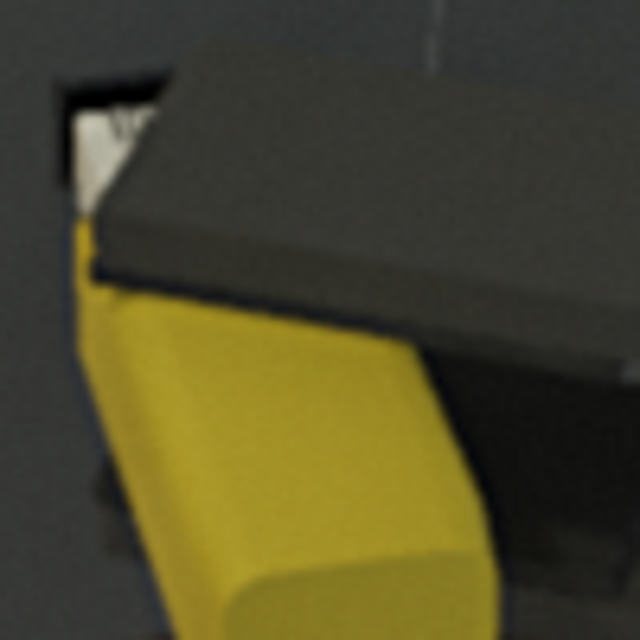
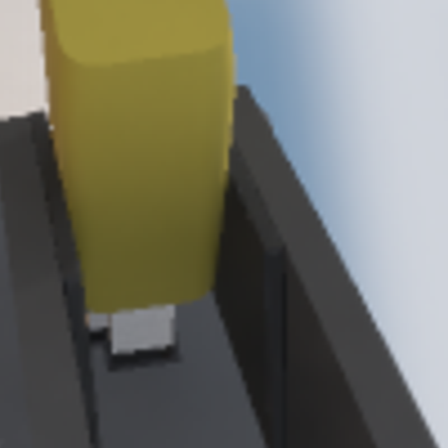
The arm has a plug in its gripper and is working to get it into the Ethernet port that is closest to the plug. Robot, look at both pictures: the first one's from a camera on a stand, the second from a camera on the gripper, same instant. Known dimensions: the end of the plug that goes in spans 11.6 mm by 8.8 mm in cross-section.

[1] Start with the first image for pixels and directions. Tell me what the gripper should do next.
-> It's lined up and straight, so push it straight in.
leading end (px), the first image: (163, 148)
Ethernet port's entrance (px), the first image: (153, 124)
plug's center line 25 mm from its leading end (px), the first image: (245, 360)
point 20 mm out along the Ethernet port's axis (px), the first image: (217, 290)
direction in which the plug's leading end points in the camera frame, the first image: [-0.29, -0.61, 0.73]
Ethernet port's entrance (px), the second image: (135, 314)
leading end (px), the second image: (134, 304)
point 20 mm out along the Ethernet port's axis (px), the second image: (136, 224)
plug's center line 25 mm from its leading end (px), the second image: (135, 184)
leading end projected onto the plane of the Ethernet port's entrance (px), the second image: (134, 315)
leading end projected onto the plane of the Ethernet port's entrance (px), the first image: (155, 126)
